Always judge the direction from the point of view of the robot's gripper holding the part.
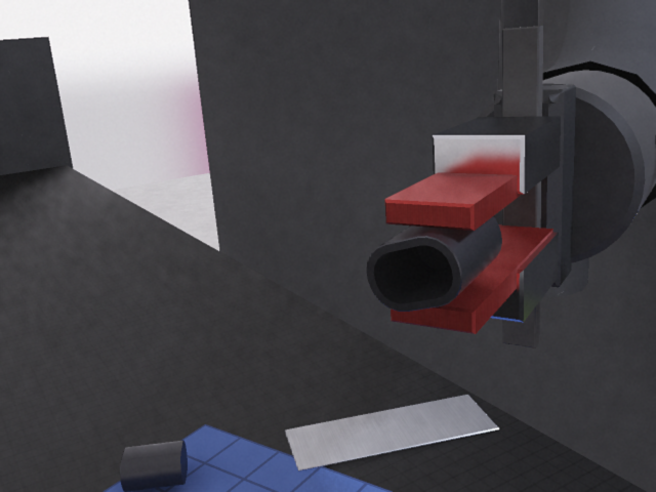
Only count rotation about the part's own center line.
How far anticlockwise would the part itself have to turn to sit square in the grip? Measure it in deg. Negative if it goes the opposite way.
17

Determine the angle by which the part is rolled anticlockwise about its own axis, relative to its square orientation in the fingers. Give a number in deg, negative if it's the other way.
-17
